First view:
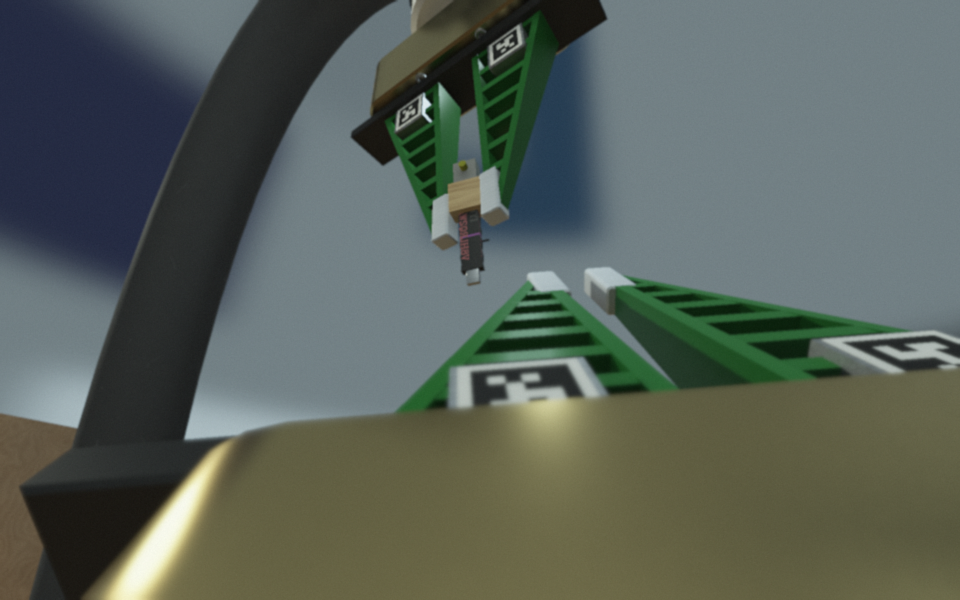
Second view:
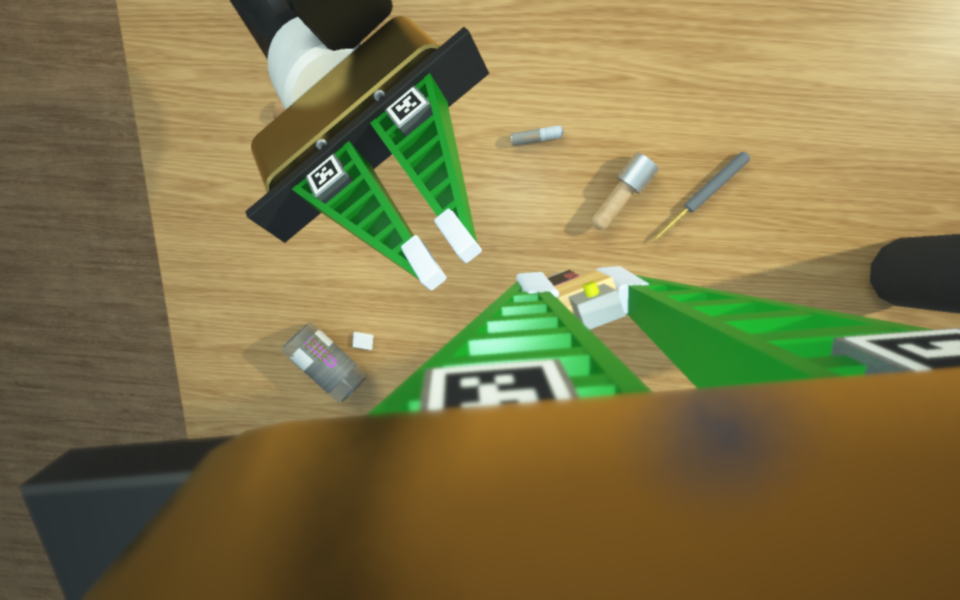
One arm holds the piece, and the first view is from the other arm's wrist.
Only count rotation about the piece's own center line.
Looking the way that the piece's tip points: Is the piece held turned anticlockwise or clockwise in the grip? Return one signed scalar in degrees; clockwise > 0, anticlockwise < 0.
-18

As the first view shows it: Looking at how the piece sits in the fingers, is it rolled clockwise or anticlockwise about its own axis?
Clockwise

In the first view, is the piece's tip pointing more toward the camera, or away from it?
Toward

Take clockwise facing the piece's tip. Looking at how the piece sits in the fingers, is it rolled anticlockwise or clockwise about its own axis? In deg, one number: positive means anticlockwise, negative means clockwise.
-18
